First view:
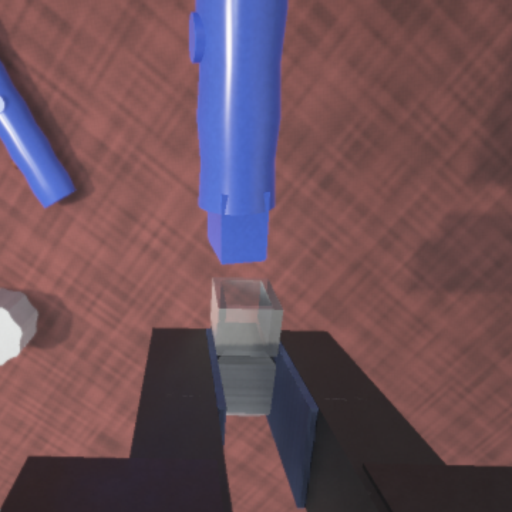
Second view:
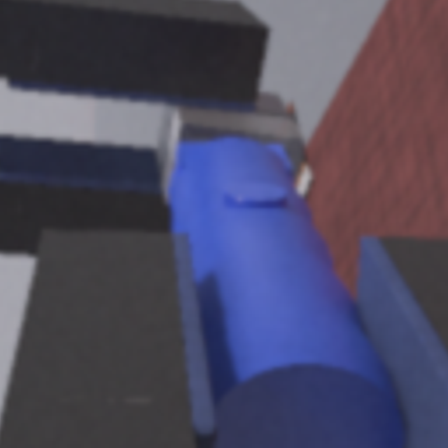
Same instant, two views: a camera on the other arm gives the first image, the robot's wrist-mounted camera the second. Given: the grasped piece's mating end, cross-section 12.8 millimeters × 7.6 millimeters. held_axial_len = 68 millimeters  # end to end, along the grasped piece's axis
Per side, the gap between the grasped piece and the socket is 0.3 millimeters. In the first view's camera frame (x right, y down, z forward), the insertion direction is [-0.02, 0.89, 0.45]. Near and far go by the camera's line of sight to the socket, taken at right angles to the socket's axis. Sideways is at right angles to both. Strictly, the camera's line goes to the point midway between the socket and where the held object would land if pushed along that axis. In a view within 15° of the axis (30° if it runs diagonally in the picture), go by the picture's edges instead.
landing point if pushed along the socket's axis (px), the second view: [218, 149]
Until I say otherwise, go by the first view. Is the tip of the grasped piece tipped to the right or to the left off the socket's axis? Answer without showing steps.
right
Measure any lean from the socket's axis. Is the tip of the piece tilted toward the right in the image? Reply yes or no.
yes
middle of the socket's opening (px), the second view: [235, 172]
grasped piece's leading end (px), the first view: [235, 250]
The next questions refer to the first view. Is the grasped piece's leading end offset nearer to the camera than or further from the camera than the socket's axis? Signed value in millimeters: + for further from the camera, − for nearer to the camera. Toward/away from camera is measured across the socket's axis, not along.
-3.1
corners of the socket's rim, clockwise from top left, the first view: [221, 279], [261, 280], [272, 306], [226, 305]
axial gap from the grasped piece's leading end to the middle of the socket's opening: 8.8 mm
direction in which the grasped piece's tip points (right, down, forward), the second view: [-0.02, -0.31, 0.95]
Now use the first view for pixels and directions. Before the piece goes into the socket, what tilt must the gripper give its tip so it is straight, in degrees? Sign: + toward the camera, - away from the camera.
+3°
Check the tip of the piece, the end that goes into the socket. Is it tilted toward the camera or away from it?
Away from it
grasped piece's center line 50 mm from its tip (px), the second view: [273, 334]
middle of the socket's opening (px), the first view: [245, 292]
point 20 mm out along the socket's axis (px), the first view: [254, 182]
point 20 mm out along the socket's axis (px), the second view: [257, 229]
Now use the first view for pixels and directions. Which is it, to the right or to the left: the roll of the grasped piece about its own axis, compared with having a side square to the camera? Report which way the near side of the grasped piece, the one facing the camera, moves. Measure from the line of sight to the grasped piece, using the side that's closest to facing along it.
right
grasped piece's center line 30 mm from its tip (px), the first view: [239, 52]
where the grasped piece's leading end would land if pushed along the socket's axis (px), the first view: [231, 297]
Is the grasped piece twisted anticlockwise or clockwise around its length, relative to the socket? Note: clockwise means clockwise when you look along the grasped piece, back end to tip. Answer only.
anticlockwise
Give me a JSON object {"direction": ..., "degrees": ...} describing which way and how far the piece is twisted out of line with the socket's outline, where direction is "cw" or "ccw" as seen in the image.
{"direction": "ccw", "degrees": 7}
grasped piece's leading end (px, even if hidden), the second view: [226, 171]
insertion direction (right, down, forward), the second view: [-0.06, -0.37, 0.93]
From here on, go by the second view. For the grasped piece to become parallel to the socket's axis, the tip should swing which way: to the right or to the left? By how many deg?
left, 1°
